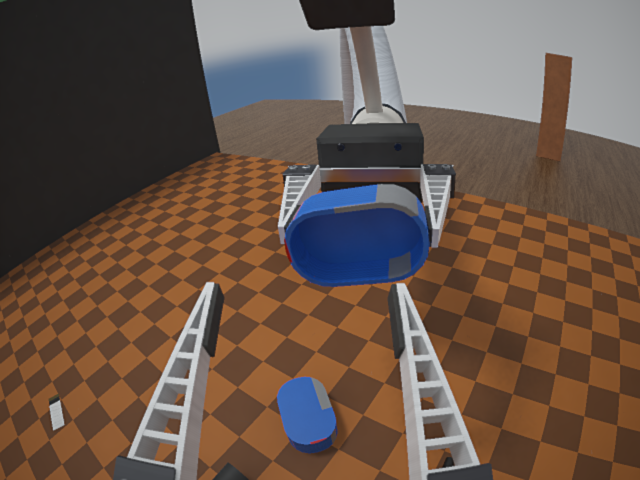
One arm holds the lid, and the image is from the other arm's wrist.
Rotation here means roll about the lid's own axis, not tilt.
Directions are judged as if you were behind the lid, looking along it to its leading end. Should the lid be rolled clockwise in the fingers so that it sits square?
No

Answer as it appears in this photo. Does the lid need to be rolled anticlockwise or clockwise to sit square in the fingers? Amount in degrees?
Clockwise, 8°

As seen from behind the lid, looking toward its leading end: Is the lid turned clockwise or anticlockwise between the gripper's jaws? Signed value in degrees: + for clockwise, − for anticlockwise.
8

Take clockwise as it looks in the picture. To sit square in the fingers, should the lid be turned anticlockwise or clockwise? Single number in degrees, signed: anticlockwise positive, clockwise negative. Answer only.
-8
